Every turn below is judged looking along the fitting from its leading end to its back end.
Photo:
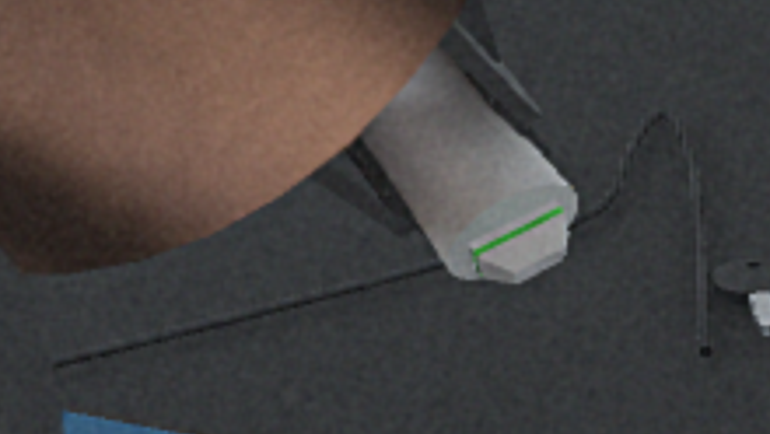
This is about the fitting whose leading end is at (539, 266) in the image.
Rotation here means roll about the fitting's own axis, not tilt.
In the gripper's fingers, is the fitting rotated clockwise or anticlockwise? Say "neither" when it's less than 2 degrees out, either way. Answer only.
clockwise

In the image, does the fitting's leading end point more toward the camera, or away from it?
toward
